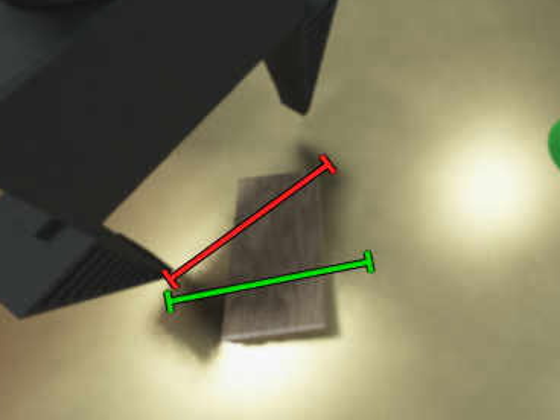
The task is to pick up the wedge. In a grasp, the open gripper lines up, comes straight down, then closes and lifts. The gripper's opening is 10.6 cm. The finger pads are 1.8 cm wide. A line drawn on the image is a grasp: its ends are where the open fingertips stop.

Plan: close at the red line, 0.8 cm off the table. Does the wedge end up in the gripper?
No
